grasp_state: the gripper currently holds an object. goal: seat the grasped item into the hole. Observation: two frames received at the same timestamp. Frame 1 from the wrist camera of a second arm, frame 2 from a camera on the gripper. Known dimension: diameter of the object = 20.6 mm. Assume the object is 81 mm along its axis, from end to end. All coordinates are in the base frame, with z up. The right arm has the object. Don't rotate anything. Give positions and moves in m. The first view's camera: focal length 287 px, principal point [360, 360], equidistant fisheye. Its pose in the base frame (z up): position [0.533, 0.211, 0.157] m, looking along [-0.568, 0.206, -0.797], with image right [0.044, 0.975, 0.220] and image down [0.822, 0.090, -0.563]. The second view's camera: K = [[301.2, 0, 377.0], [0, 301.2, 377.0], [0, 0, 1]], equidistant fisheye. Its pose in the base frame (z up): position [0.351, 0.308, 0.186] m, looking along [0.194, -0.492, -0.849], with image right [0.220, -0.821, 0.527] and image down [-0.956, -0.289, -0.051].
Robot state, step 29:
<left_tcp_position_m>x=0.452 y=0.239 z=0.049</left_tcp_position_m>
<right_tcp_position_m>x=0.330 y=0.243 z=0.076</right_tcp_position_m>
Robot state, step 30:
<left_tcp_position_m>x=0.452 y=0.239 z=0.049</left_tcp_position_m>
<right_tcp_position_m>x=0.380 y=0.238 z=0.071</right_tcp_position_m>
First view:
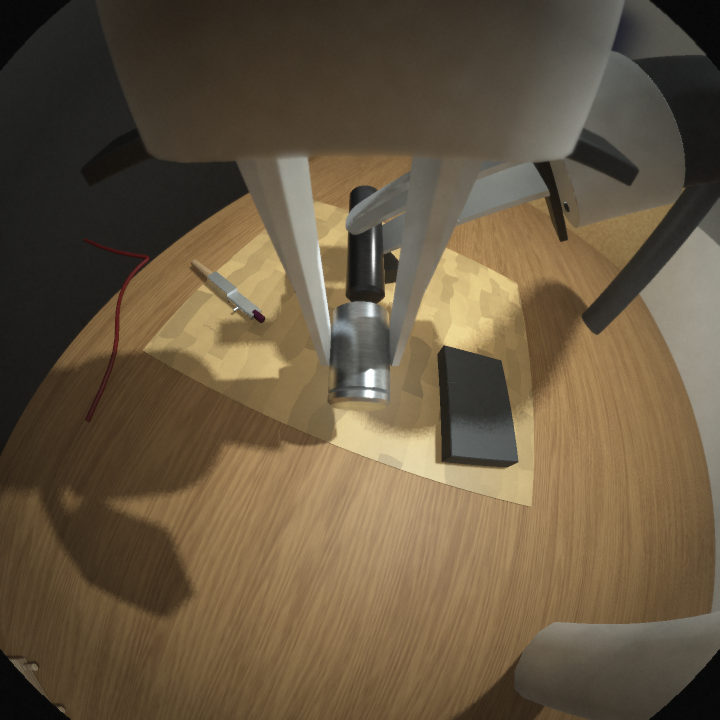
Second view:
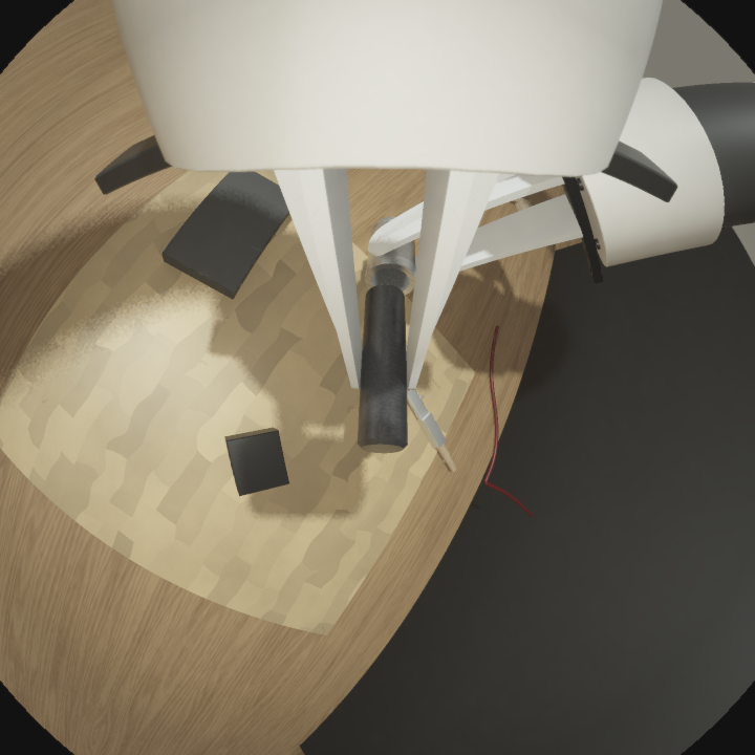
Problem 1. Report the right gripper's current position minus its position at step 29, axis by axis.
x=0.050 y=-0.005 z=-0.005
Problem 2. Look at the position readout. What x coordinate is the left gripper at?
0.452 m
